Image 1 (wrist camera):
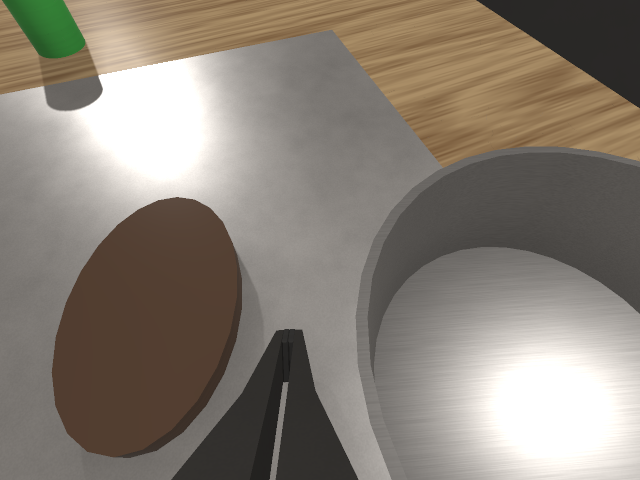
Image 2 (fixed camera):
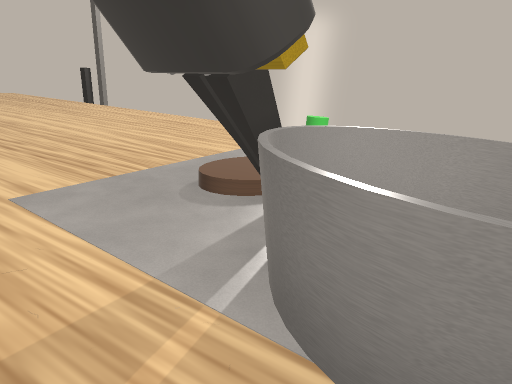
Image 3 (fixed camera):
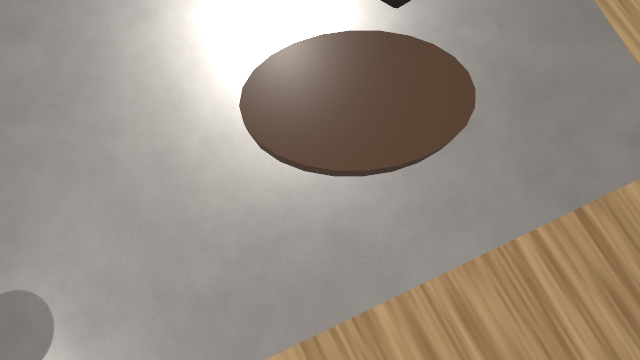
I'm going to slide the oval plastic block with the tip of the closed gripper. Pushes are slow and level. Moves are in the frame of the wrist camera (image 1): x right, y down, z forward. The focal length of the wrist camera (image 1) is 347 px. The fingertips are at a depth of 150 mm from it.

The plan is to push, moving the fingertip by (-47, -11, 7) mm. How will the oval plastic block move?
It slides along with almost no turn.

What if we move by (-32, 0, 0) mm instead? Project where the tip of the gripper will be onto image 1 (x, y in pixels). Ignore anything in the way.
(215, 347)
